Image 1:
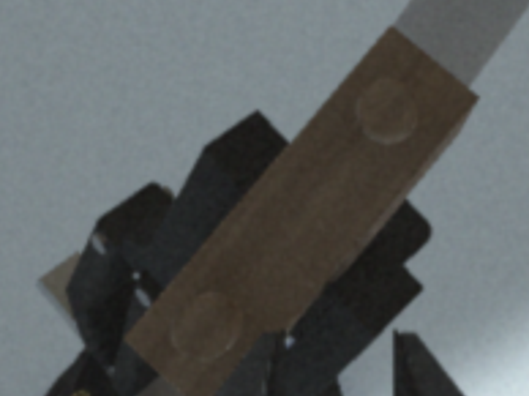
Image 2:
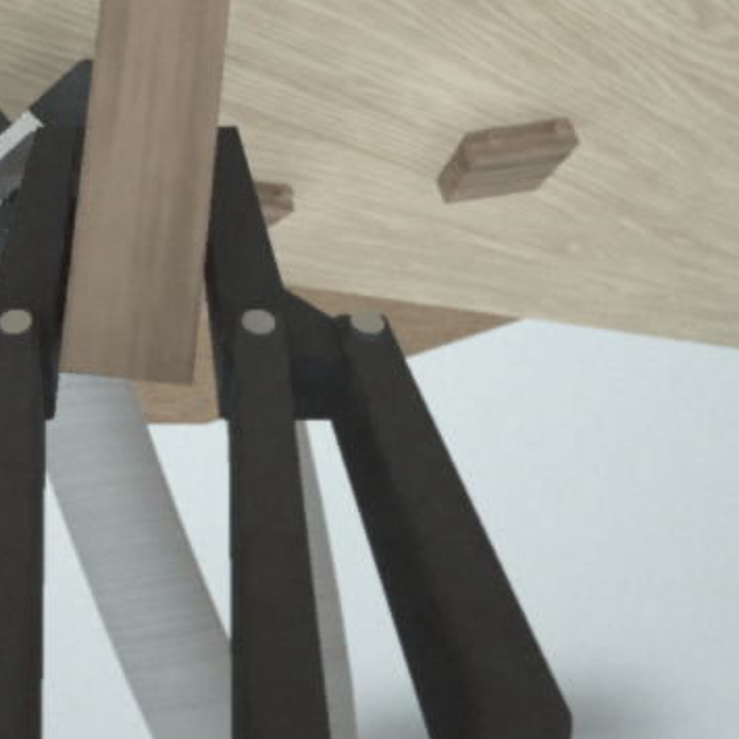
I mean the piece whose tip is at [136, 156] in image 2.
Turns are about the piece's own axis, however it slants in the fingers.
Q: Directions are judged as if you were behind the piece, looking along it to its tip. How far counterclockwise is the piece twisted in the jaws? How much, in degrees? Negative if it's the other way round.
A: -6.1
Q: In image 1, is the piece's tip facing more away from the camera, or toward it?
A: Toward
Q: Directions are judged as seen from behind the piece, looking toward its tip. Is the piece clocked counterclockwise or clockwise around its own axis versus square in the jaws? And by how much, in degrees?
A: 6.1 degrees clockwise
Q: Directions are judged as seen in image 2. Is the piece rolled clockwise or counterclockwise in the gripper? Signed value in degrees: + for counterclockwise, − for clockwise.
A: -6.1
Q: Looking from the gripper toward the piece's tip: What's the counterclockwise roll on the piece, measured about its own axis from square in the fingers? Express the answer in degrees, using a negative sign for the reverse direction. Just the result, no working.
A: -6.1
